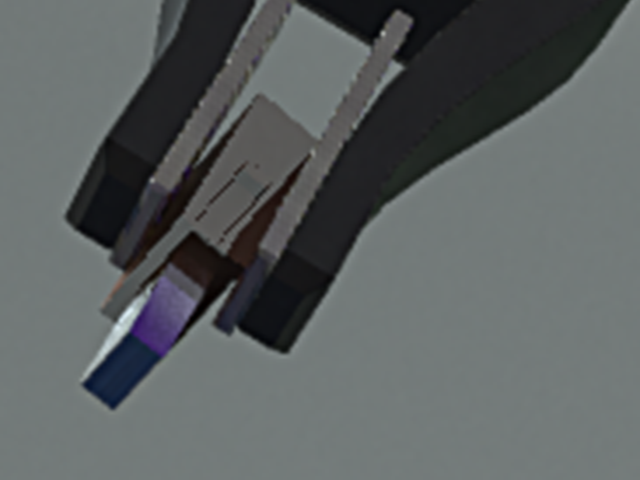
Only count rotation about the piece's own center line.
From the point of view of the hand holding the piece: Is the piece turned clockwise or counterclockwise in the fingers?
Counterclockwise
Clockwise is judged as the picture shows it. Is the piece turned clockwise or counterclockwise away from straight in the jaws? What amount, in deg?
Clockwise, 9°
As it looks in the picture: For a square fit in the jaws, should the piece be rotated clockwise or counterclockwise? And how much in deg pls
Counterclockwise, 9°
